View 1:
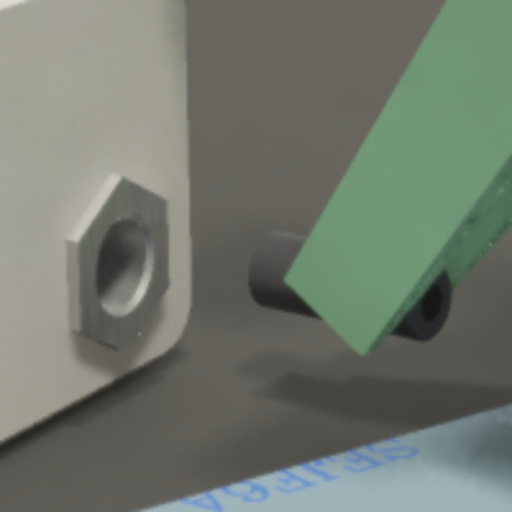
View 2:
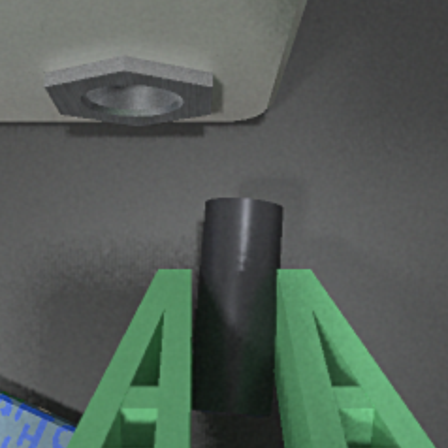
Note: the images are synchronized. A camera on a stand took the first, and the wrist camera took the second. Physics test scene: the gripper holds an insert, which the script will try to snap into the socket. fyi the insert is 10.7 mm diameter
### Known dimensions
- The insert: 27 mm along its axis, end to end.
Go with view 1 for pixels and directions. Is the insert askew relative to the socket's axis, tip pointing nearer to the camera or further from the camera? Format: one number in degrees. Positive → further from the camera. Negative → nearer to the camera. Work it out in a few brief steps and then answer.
If it were straight, the insert would be seen about 60° from end-on
It's seen about 56° from end-on
Its back end leans 60 - 56 = 4° nearer to the camera, so its tip points further from the camera
Final answer: 4
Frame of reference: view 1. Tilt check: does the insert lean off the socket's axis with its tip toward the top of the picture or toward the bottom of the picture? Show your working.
Tip at [271, 269]
20 mm back along its center line: [390, 294]
If it were straight, that would be at [397, 291]
The difference has a component of 4.5 px toward the bottom of the picture
At about 7.39 px/mm, that's 4.5 / 7.39 = 0.6 mm
Its back end leans asin(0.6 / 20) = 2° that way, so its tip points toward the top of the picture
Final answer: Up
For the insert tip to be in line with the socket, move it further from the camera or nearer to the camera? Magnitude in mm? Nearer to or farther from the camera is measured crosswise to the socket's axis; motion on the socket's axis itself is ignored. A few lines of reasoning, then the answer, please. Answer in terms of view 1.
View 1: tip at [271, 269], socket at [125, 264]
View 2: tip at [244, 205], socket at [132, 101]
Let g be the gap along the axis, d the offset away from view 1's camera, and s the offset downward in view 1
s ≈ -2.8 mm
In view 1 it looks 20.0 mm out along the axis: 0.84 g + 0.54 d = 20.0
In view 2 it looks 15.6 mm across the axis (right is positive): 0.96 d - 0.28 s = 15.6
Solving: g = 13.9 mm, d = 15.4 mm
Final answer: Nearer, 15.4 mm
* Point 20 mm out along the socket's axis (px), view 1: [250, 286]
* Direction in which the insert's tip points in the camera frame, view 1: [-0.83, -0.15, 0.54]
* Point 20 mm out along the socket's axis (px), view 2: [128, 247]
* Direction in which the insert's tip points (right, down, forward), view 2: [0.09, -0.96, 0.27]
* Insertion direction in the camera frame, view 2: [0.00, -0.96, 0.27]
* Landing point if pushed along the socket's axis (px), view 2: [242, 107]
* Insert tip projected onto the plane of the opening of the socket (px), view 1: [186, 254]
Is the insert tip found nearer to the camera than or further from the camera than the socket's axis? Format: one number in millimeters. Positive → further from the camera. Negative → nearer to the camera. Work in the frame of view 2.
2.7
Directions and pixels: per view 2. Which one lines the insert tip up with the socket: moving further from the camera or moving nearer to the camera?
Nearer
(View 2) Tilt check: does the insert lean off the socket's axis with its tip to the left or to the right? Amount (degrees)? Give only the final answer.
Right, 5°
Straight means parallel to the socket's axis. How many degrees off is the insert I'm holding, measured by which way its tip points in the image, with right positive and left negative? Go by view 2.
5°
